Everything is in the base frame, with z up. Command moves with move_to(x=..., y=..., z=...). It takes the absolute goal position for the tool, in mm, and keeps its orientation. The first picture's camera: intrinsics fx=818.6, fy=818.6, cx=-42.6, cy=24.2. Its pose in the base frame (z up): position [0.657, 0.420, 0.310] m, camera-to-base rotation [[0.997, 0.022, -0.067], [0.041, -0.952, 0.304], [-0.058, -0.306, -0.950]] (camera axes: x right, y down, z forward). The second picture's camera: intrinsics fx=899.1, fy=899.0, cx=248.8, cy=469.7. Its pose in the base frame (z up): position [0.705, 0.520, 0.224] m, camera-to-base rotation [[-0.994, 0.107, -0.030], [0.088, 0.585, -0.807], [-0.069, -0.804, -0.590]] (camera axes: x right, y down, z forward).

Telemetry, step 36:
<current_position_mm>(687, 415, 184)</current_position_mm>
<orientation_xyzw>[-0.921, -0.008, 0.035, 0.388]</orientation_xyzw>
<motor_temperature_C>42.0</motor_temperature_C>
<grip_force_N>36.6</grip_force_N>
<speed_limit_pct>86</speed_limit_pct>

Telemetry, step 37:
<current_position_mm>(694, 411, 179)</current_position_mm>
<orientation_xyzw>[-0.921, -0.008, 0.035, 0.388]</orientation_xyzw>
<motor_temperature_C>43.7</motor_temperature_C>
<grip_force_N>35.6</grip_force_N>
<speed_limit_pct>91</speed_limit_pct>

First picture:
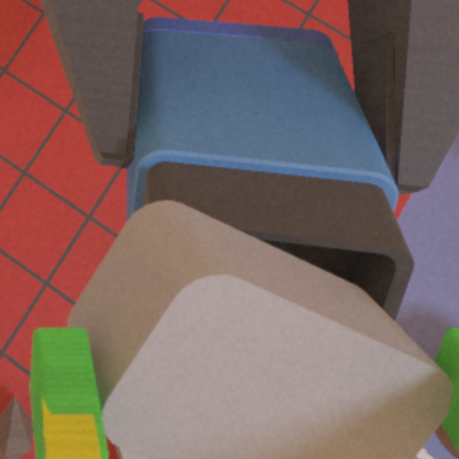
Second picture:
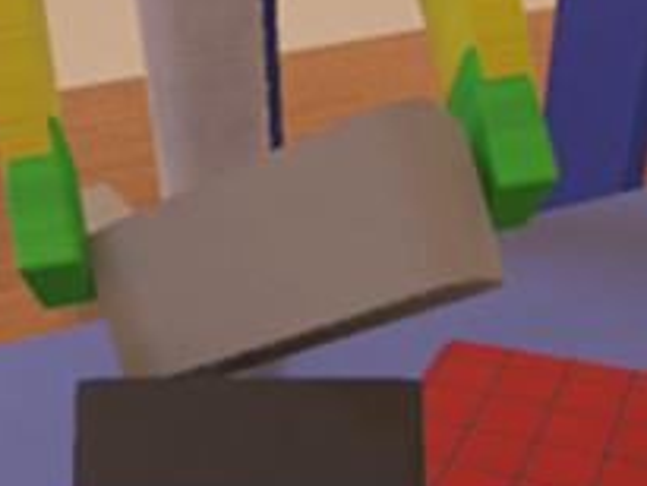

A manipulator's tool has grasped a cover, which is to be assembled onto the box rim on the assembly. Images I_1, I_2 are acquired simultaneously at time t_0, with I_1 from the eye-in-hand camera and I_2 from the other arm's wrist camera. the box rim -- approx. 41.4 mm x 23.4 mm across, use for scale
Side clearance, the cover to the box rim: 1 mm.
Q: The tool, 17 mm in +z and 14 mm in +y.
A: move_to(x=694, y=425, z=196)
